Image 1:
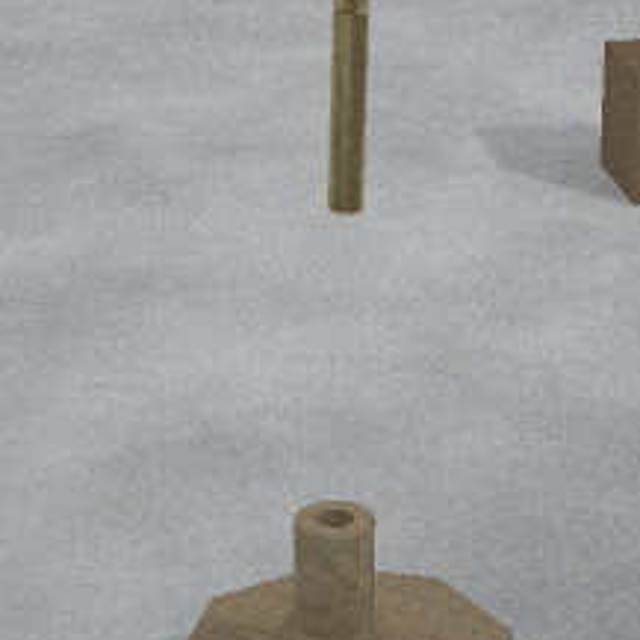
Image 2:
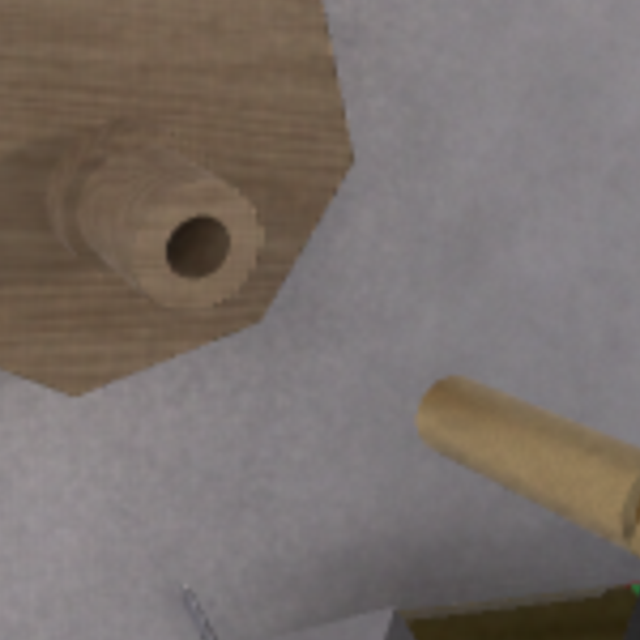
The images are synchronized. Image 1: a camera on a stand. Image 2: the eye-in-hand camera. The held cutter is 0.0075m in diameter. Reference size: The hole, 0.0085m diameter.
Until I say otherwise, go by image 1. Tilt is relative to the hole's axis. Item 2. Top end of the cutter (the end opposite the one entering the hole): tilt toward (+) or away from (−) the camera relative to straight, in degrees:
-9°

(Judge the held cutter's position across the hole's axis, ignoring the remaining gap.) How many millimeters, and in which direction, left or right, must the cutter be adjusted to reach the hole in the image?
2 mm, left
